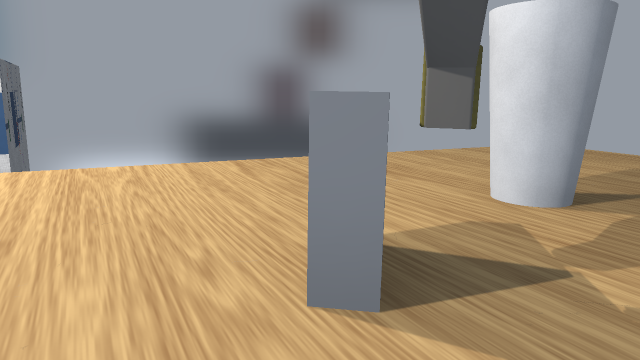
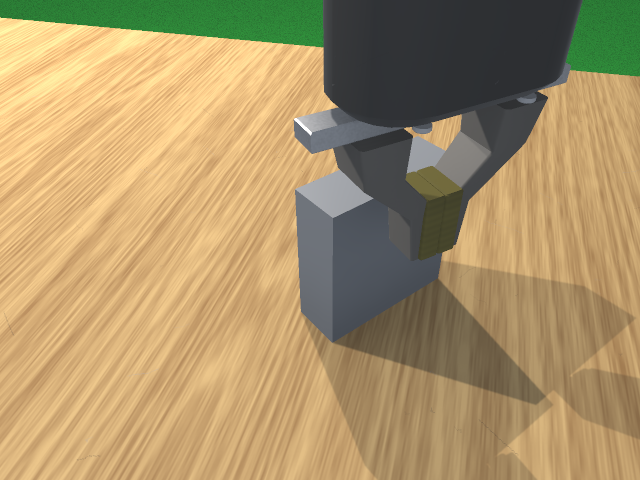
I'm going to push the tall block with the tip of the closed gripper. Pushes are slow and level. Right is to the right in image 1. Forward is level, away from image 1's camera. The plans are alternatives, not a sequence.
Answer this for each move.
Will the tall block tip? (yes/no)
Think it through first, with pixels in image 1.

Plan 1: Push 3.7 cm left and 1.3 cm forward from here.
Center of mass: (354, 184)
Path: (448, 126) to (327, 122)
The push is 5.2 cm up, and the edge of the base is 1.1 cm past the center of mass.
Tipping takes table friction over about 0.2, and most tables have more.
Answer: yes

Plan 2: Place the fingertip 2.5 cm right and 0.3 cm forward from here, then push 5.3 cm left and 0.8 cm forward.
Center of mass: (354, 184)
Path: (523, 128) to (353, 123)
The push is 5.2 cm up, and the edge of the base is 1.1 cm past the center of mass.
Tipping takes table friction over about 0.2, and most tables have more.
Answer: yes

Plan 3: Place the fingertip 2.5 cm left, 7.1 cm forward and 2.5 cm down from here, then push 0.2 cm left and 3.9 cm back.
Center of mass: (354, 184)
Path: (350, 167) to (352, 183)
The push is 2.7 cm up, and the edge of the base is 3.0 cm past the center of mass.
Tipping takes table friction over about 1.1, and most tables have less.
Answer: no
